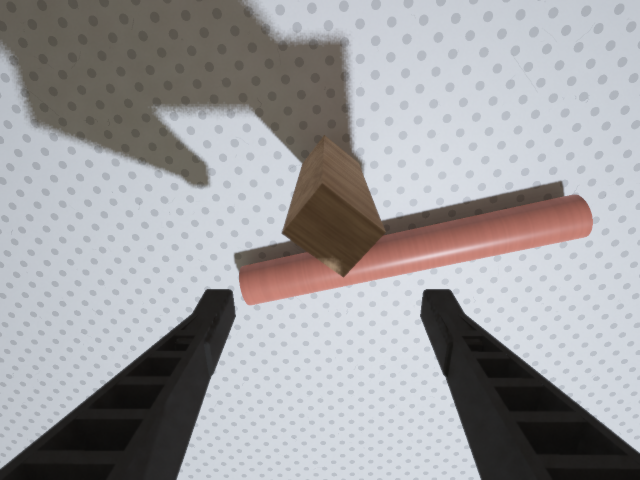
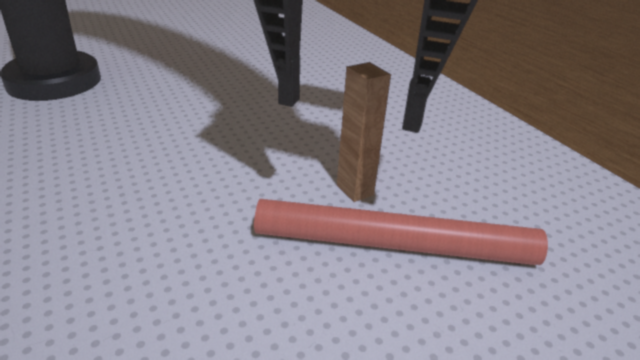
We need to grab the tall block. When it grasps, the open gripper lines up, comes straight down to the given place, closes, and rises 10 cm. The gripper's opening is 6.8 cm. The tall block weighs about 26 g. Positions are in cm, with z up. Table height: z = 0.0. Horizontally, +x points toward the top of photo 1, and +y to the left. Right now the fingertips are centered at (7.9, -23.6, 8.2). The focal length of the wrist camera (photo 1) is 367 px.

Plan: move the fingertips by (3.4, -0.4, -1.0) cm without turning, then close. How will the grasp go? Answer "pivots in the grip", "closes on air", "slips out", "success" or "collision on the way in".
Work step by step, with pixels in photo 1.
Open fingertips: (243, 206) and (436, 205)
Their height above the table: 7.2 cm
Way in: clear.
The fingers overlap it by 2.5 cm from their tips.
Width at the pads: 3.0 cm
Once gripped, the pads press on it head-on.
Weight: about 26 g
Center of mass: (331, 187), 0.0 cm horizontally from the middle of where it's gripped
The pads can hold that.
Answer: success
